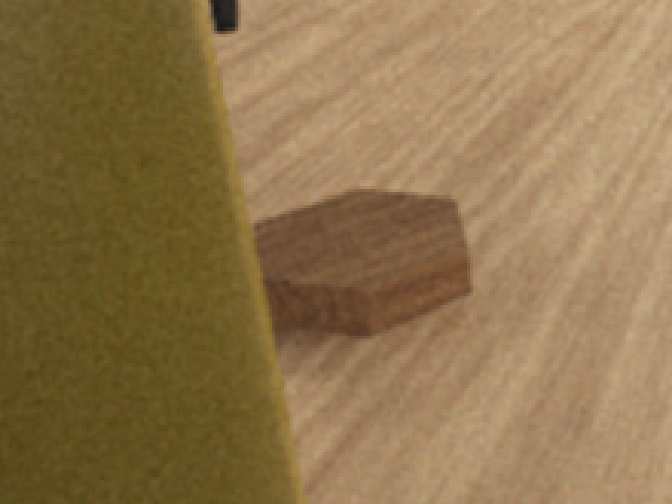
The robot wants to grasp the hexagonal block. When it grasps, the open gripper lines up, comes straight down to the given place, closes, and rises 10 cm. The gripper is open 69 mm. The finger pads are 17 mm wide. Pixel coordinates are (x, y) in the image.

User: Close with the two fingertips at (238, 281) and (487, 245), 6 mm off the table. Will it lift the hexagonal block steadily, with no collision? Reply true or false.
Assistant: true
